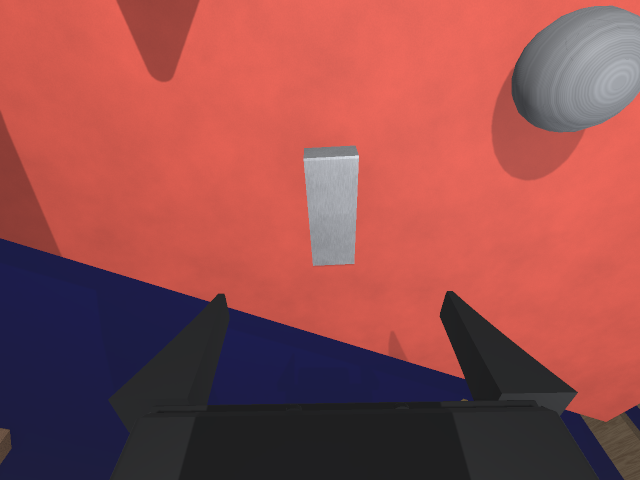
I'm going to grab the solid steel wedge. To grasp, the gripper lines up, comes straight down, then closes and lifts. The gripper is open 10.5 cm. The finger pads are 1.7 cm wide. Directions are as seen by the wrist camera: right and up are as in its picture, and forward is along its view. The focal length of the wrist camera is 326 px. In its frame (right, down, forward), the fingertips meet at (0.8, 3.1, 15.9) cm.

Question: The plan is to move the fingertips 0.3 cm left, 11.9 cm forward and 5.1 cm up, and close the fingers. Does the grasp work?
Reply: Yes

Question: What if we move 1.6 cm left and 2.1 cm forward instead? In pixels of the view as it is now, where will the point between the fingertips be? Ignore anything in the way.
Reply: (305, 296)

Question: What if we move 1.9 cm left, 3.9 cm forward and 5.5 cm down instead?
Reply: (302, 382)

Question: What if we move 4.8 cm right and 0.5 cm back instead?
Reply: (436, 306)

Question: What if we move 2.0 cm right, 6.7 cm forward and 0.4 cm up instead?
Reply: (360, 279)

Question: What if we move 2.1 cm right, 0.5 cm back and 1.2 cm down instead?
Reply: (379, 331)

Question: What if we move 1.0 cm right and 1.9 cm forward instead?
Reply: (351, 297)

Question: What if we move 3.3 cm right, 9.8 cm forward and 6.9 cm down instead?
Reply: (372, 367)

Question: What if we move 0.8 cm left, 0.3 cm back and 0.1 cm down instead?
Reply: (318, 307)
